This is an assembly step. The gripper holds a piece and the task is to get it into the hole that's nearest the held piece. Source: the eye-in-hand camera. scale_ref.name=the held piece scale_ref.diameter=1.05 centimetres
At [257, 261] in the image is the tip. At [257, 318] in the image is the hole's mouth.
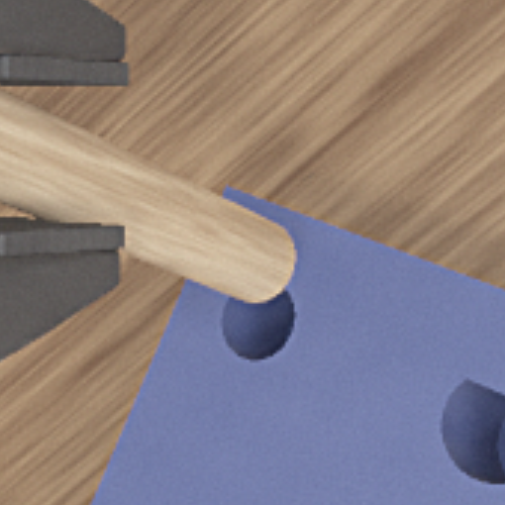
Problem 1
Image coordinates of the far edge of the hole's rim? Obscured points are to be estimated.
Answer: [225, 304]
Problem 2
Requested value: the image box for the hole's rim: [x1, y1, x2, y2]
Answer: [221, 278, 294, 360]
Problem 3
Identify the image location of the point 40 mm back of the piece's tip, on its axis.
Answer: [61, 173]
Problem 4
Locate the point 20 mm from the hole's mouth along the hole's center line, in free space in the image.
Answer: [171, 285]
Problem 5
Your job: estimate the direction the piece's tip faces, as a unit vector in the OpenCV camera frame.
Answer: [0.64, 0.29, 0.71]
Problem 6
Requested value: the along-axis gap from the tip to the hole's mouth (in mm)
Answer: 9 mm
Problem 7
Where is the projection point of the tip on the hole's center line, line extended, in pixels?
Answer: [221, 304]
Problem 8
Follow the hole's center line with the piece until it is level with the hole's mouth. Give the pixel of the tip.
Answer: [292, 277]
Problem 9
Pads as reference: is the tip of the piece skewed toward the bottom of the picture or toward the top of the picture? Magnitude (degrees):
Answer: down, 16 degrees
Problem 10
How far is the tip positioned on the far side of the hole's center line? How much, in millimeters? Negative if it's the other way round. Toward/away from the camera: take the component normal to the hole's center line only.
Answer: -2
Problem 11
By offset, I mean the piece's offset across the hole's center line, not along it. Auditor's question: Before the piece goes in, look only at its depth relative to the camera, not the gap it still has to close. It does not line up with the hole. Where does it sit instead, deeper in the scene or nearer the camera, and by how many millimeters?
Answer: Nearer the camera, 2 mm
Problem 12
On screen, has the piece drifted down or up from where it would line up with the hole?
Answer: Up
